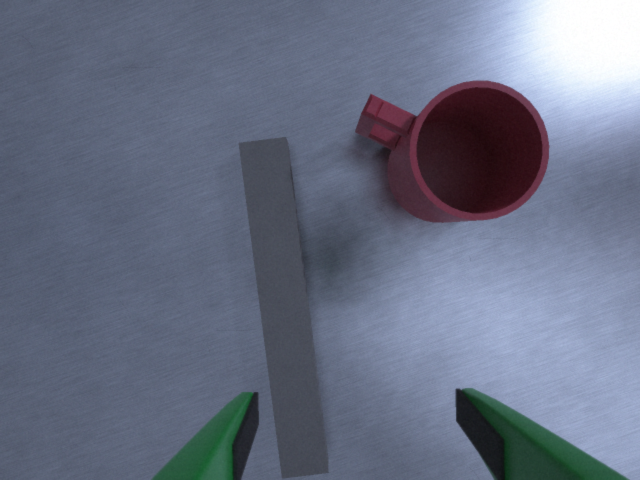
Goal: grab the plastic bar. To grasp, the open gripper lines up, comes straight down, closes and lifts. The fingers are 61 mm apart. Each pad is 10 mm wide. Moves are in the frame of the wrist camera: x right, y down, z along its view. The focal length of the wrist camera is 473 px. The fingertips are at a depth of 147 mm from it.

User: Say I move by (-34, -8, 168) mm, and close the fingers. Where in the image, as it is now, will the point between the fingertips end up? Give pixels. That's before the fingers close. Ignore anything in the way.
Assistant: (286, 305)

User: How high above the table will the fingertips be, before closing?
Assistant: 12 mm

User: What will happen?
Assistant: It's held firmly, and lifts cleanly.
